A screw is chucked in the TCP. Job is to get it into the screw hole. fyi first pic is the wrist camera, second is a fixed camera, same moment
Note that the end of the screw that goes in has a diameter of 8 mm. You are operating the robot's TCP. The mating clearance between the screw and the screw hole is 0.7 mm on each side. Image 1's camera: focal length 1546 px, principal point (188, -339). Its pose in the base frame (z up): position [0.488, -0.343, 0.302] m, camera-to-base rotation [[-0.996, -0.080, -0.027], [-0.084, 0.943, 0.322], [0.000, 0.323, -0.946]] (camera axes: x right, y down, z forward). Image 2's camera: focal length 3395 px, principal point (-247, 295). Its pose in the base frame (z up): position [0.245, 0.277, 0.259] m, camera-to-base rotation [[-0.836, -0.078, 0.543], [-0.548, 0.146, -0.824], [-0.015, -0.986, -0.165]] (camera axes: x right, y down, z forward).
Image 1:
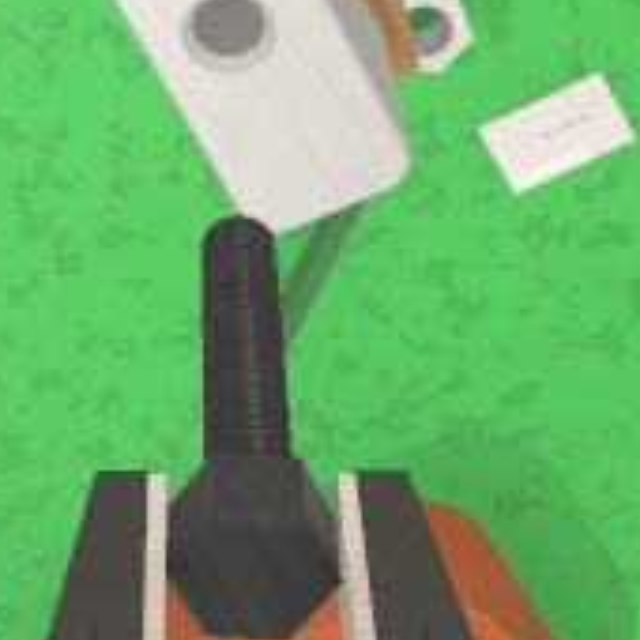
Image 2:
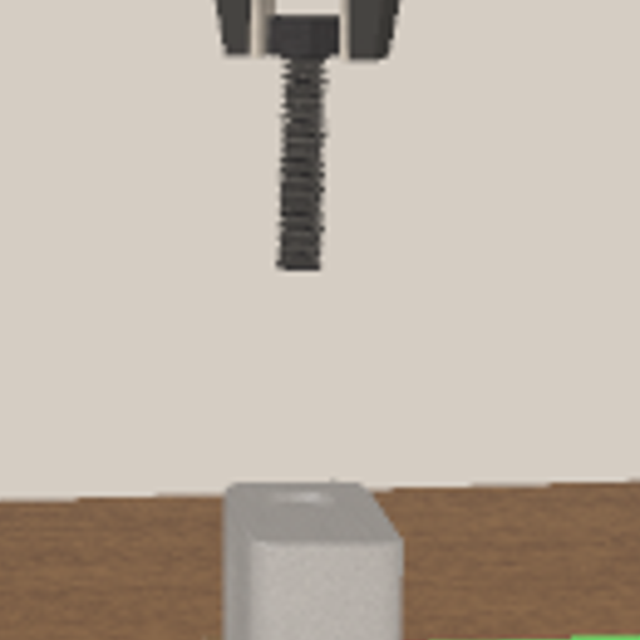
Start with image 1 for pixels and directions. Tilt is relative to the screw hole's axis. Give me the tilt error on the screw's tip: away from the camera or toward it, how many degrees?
Away from the camera, 3°

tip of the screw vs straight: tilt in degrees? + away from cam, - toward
+3°
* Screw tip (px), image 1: (238, 245)
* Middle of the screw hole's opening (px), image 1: (229, 32)
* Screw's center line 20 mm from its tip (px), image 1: (244, 384)
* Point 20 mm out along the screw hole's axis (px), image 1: (233, 127)
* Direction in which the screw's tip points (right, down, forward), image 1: [0.00, -0.27, 0.96]
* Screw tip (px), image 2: (299, 268)
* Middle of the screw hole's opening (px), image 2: (298, 499)
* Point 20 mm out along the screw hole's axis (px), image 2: (299, 382)
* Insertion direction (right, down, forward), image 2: [0.01, 0.99, 0.17]
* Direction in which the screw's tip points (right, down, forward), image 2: [-0.01, 0.99, 0.12]
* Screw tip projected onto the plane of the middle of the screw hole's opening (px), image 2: (296, 500)
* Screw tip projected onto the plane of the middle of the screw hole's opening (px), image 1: (229, 37)

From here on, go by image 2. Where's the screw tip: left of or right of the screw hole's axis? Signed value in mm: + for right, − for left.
-0.2
